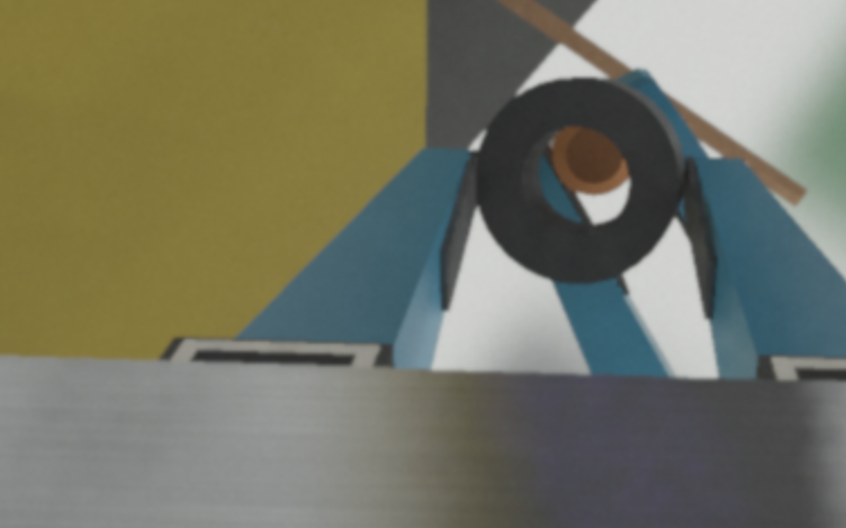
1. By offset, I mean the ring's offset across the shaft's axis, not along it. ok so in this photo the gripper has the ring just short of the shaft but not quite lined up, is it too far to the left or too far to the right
too far to the left

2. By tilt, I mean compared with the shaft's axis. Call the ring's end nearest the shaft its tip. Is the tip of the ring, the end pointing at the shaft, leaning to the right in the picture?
Yes

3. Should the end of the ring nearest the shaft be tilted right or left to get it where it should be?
left

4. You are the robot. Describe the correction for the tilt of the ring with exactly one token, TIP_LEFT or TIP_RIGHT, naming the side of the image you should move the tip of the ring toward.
TIP_LEFT

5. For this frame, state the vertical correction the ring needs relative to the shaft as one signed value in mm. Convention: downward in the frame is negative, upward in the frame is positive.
+2.0 mm

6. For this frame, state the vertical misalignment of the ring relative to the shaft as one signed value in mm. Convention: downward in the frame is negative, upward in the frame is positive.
-2.0 mm

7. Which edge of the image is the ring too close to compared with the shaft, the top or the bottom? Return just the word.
bottom
